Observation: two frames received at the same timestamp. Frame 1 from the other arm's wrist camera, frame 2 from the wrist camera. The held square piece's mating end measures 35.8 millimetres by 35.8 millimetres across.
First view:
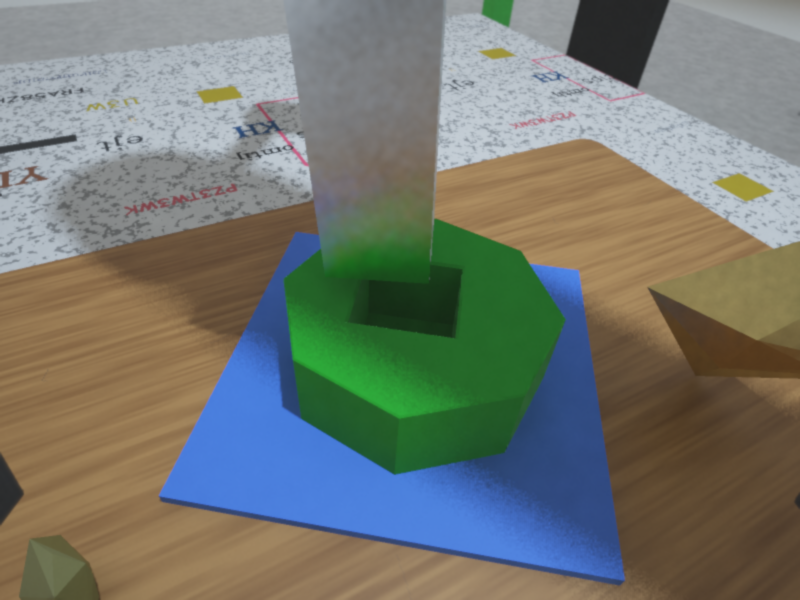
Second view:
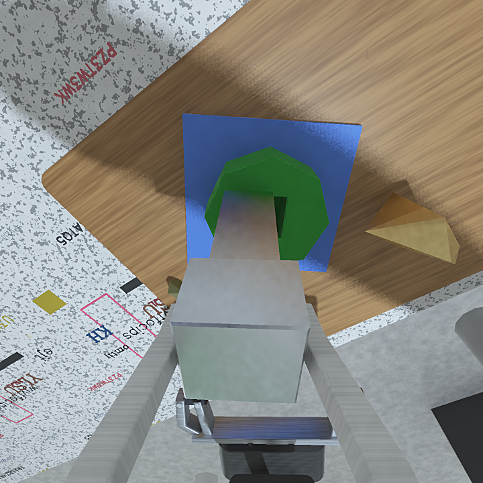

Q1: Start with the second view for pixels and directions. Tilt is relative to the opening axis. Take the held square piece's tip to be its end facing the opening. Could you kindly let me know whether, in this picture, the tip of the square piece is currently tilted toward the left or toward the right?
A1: The tip is tilted toward the right.
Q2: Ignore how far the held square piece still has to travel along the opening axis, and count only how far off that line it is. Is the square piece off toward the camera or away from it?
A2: toward
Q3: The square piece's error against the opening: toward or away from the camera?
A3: Toward
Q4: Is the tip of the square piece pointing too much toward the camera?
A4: Yes
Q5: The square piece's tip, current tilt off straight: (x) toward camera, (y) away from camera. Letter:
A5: x
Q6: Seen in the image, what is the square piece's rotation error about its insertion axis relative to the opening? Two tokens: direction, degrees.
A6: anticlockwise 3.5
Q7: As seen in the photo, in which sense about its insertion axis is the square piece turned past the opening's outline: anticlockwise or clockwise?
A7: anticlockwise
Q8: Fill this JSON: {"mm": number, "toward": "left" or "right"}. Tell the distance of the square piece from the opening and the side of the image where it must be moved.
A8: {"mm": 10.0, "toward": "right"}
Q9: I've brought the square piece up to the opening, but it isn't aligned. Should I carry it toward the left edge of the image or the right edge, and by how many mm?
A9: The right edge, 10.0 mm
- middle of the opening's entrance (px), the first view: (409, 292)
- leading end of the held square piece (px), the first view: (382, 246)
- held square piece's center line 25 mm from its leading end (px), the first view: (380, 188)
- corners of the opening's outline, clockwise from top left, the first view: (369, 254), (463, 267), (455, 336), (347, 320)
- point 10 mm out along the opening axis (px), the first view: (410, 271)
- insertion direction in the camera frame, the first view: [-0.05, 0.73, 0.69]
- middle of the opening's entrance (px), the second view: (261, 217)
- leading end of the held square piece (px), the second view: (248, 212)
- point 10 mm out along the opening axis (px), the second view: (262, 223)
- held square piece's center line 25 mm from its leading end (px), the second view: (247, 229)
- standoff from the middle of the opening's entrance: 12.2 mm
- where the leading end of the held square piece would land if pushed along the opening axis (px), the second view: (248, 206)
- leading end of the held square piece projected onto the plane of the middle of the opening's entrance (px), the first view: (382, 271)
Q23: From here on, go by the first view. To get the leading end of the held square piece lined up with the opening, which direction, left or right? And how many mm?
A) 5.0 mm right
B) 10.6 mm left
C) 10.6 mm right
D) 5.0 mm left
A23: C
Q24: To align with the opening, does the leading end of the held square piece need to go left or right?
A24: right
